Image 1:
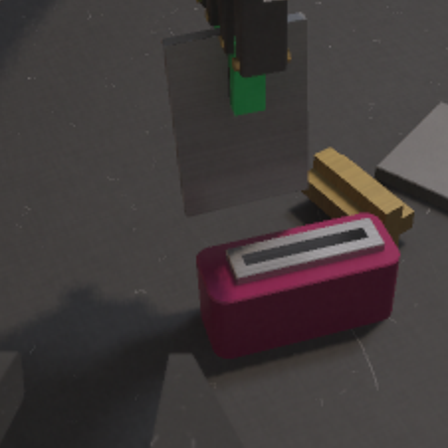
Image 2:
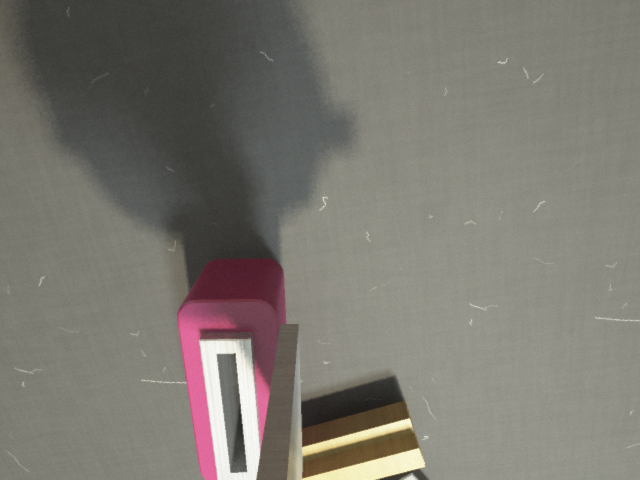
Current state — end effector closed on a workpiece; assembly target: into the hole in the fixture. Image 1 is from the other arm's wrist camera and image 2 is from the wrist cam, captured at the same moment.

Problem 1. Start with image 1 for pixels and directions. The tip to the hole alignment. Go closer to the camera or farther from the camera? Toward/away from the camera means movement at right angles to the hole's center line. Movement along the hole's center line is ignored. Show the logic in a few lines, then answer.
Image 1: tip at (246, 199), hole at (305, 246)
Image 2: tip at (292, 397), hole at (232, 416)
Let g be the gap along the axis, d the offset away from image 1's camera, and s the offset to the right in image 1
s ≈ -23.2 mm
In image 1 it looks 17.6 mm out along the axis: 0.72 g + 0.69 d + 0.03 s = 17.6
In image 2 it looks 15.6 mm across the axis (right is positive): 1.0 d - 0.04 s = 15.6
Solving: g = 11.4 mm, d = 14.7 mm
Answer: Closer
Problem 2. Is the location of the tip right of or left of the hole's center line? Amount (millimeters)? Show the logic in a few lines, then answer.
Tip at (246, 199), hole at (305, 246)
Gap along the axis ≈ 11.3 mm
Pushed straight in, it lands at (247, 220)
Its miss has a component of 58.7 px left
Scale that way ≈ 2.53 px/mm
Offset = 58.7 / 2.53 = 23.2 mm
Answer: 23.2 mm left
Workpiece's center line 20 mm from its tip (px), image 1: (243, 159)
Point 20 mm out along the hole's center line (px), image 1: (307, 207)
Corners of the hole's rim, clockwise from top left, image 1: (241, 254), (362, 227), (368, 237), (245, 265)
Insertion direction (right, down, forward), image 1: [0.03, 0.69, 0.73]
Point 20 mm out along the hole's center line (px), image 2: (220, 467)
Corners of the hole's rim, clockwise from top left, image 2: (216, 353), (235, 353), (247, 472), (230, 472)
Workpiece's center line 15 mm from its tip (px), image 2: (289, 435)
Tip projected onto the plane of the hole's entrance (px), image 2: (294, 372)
